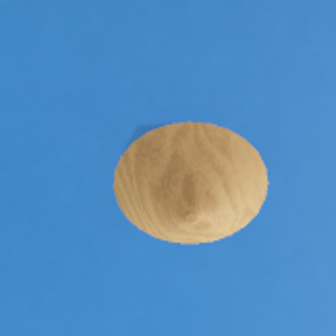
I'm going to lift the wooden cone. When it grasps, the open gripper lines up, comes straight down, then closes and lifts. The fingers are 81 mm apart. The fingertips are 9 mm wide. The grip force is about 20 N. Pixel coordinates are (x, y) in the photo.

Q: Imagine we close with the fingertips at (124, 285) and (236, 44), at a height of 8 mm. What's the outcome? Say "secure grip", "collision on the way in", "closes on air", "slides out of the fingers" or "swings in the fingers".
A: slides out of the fingers
